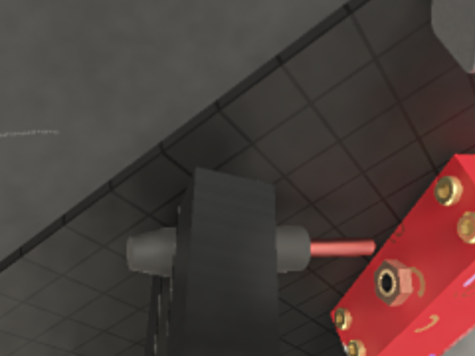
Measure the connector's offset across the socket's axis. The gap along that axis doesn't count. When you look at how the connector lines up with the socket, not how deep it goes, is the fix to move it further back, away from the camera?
Yes
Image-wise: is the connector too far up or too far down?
Too far up
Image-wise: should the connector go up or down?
Down
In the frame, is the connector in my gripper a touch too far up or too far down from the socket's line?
up
